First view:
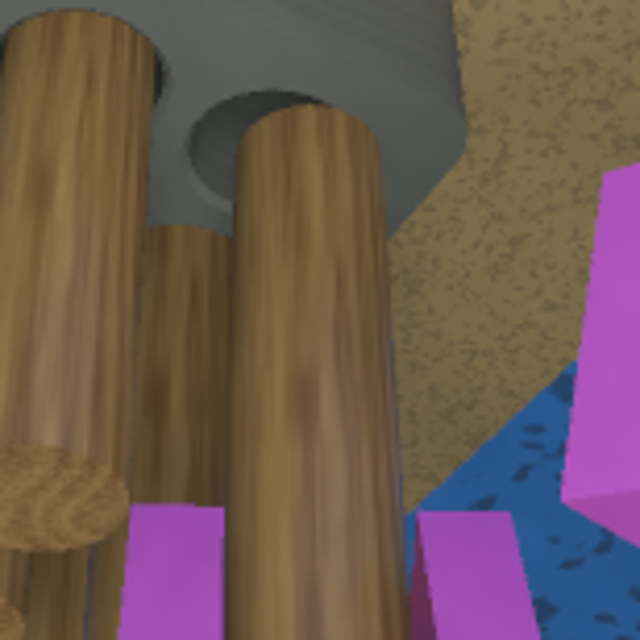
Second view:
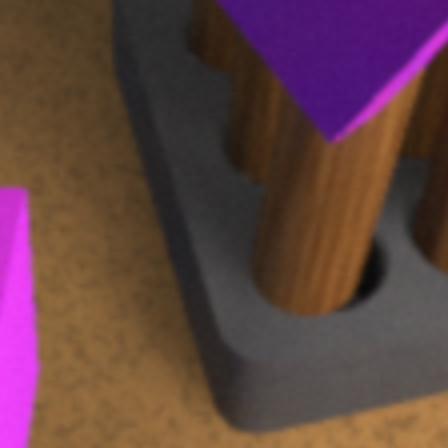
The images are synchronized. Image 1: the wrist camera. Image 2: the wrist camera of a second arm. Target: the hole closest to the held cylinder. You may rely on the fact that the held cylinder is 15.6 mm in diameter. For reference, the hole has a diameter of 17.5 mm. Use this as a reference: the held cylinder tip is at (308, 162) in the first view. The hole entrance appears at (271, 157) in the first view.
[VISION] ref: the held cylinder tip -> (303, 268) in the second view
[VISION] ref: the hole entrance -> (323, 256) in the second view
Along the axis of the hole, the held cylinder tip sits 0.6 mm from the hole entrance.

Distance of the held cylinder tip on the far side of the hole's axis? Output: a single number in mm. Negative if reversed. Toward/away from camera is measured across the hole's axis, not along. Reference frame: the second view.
-3.1
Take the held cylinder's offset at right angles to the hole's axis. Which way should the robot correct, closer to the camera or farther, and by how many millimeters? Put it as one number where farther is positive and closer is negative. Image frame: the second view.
+3.1 mm
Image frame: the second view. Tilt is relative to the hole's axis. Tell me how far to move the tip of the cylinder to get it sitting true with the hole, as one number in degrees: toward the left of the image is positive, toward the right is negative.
-3°
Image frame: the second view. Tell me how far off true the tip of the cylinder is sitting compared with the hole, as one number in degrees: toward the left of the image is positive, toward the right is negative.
3°
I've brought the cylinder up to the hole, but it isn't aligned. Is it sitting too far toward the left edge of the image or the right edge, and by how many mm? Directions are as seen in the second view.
The left edge, 2.4 mm
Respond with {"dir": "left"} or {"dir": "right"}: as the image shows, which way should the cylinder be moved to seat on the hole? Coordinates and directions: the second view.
{"dir": "right"}
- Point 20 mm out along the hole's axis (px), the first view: (272, 300)
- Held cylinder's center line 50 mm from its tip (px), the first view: (315, 550)
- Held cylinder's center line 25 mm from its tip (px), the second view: (330, 166)
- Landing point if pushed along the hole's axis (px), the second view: (303, 271)
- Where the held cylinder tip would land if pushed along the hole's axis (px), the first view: (308, 158)
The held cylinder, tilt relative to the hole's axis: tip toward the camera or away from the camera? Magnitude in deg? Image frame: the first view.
Away, 3 degrees
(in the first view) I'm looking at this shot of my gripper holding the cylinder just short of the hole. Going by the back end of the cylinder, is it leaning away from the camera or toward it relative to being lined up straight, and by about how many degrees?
Toward the camera, 3°
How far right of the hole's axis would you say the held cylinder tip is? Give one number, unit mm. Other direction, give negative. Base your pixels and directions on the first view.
+3.9
